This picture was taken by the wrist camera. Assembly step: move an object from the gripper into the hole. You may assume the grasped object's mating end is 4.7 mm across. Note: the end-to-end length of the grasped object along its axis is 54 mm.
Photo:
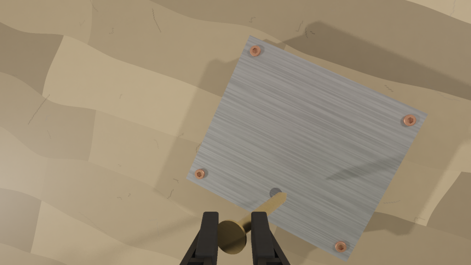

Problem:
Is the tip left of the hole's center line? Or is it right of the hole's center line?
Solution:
right

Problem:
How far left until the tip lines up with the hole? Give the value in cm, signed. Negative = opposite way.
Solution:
0.43

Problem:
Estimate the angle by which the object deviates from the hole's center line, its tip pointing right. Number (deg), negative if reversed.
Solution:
14.2

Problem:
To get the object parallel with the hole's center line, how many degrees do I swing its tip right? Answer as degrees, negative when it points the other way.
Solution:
-14.2

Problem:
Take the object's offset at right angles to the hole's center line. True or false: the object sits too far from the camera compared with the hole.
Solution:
False

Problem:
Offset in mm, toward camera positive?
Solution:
4.8 mm

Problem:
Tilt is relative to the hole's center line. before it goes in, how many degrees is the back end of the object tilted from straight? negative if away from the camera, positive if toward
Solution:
-4.0°

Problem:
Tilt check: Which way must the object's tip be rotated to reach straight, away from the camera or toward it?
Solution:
The tip must be rotated 4.0° away from the camera.

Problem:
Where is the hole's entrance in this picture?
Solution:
(275, 193)

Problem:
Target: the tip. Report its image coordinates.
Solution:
(286, 193)

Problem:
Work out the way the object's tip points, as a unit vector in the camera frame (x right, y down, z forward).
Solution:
[0.44, -0.08, 0.89]

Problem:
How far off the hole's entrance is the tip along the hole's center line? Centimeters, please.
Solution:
1.20 cm

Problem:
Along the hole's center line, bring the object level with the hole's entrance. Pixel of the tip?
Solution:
(287, 186)

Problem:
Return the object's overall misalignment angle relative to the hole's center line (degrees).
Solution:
14.7°
